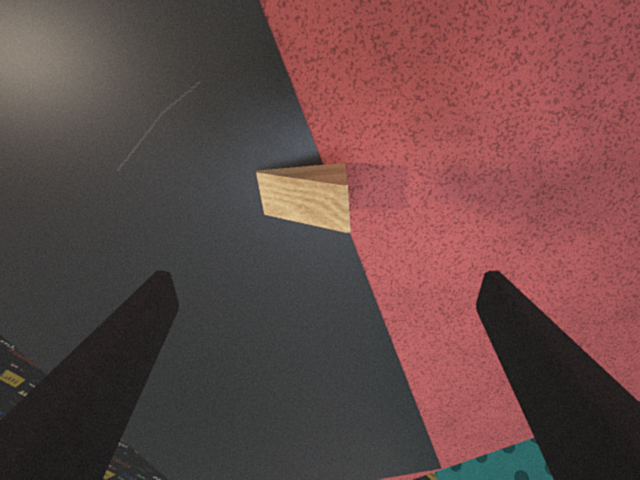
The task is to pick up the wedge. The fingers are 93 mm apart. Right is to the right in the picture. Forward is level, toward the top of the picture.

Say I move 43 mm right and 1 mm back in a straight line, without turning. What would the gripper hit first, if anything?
Nothing
